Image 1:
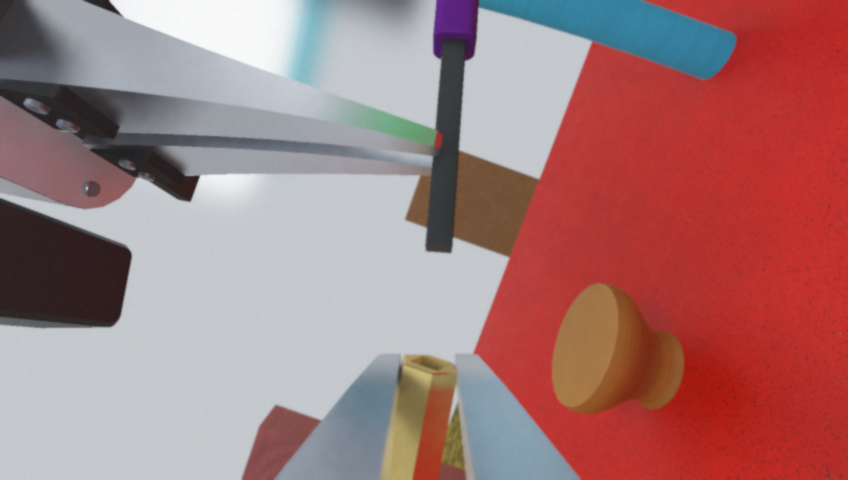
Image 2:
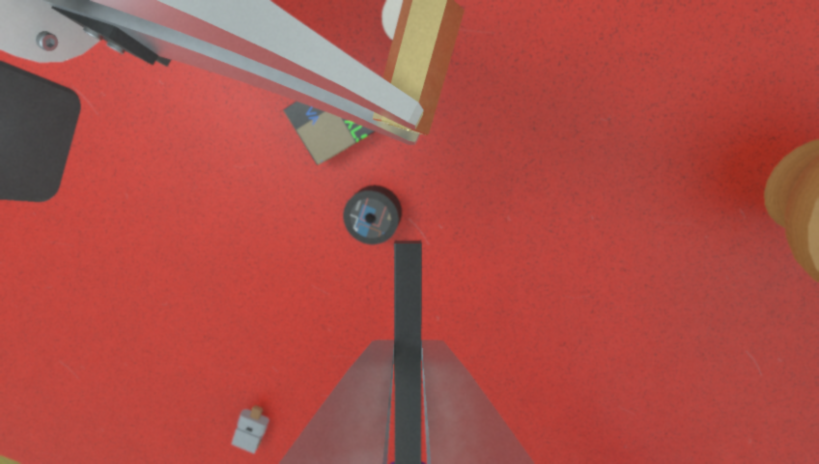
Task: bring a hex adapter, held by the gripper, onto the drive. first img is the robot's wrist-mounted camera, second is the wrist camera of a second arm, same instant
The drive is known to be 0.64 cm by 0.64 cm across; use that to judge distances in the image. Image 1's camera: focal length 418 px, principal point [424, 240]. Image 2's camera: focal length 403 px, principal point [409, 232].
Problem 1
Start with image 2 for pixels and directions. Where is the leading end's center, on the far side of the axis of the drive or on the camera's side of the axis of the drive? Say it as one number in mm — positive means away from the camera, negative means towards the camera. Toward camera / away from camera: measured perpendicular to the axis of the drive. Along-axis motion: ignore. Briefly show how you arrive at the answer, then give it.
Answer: Image 2: leading end at [400, 127], drive at [407, 241]
Image 1: leading end at [430, 363], drive at [438, 249]
Let g be the gap along the axis, d the offset away from image 2's camera, and s the offset to the right in image 2
s ≈ -1.8 mm
In image 2 it looks 25.7 mm out along the axis: 0.99 g + 0.12 d = 25.7
In image 1 it looks 0.0 mm across the axis (right is positive): 1.0 d + 0.02 s = 0.0
Solving: g = 26.0 mm, d = 0.0 mm
=> 0.0

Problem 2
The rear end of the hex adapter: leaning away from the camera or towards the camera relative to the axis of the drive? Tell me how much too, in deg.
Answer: towards, 7°

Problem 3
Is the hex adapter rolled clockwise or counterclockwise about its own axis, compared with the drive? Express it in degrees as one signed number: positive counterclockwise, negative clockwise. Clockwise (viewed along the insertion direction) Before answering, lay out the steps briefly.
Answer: Across its leading end, its midline runs from [376, 120] to [422, 134]
Matched to the drive, that would run from [375, 120] to [424, 134]
So it's rolled about 23° counterclockwise
=> 23

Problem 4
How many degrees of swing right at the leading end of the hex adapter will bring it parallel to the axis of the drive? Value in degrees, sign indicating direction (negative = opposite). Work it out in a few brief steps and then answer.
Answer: Leading end at [400, 127]
20 mm back along its center line: [425, 35]
If it were straight, that would be at [399, 35]
The difference has a component of 25.1 px right
At about 4.58 px/mm, that's 25.1 / 4.58 = 5.5 mm
Its rear end leans asin(5.5 / 20) = 16° that way, so its leading end points left
=> 16
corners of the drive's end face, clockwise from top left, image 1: [425, 244], [452, 246], [451, 253], [425, 251]
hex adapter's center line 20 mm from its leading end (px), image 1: [412, 453]
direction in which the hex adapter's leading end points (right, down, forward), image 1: [0.19, -0.98, -0.01]
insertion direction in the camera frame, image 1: [0.08, -0.96, 0.27]
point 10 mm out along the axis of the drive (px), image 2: [407, 198]
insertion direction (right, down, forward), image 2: [0.00, 1.00, 0.09]
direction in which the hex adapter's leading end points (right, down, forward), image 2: [-0.28, 0.94, 0.20]
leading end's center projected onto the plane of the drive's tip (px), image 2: [400, 241]
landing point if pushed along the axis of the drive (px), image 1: [438, 247]

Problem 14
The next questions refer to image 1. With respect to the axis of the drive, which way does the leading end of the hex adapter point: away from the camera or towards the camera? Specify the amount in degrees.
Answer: towards, 16°

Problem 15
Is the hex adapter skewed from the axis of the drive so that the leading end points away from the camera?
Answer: no
